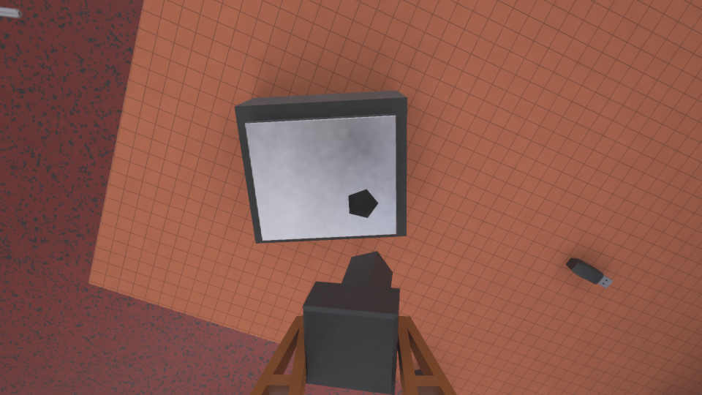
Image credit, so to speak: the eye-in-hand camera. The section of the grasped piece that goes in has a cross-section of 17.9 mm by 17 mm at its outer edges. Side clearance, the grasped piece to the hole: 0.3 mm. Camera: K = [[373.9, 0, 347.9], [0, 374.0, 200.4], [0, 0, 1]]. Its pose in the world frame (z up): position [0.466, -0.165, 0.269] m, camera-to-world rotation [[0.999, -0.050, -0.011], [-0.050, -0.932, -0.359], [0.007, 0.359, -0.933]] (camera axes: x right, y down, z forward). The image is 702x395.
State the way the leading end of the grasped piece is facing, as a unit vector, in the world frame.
[0.17, -0.10, -0.98]
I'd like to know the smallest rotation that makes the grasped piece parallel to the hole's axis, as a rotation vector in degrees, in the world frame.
[5, 10, 0]
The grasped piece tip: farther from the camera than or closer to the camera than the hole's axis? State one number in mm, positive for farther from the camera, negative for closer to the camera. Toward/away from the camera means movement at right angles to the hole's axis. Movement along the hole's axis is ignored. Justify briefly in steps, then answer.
Leading end at (369, 270), hole at (362, 204)
Gap along the axis ≈ 74.7 mm
Pushed straight in, it lands at (362, 203)
Its miss has a component of 0.0 px closer to the camera
Scale that way ≈ 1.55 px/mm
Offset = 0.0 / 1.55 = 0.0 mm
Answer: 0.0
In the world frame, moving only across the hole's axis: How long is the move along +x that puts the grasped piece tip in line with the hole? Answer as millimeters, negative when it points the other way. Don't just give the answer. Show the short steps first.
Move right ≈ -0.1 mm, along [1.00, 0.07, 0.00]
Move farther from the camera ≈ 0.0 mm, along [0.07, -1.00, 0.00]
x: -0.1 × 1.0 + 0.0 × 0.07 = -0.1 mm
Answer: -0.1
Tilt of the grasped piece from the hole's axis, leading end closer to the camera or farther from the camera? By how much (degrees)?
Farther, 6°
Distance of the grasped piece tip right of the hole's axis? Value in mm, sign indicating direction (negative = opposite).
0.1
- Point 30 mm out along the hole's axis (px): (364, 225)
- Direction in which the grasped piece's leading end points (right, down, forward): [0.17, -0.27, 0.95]
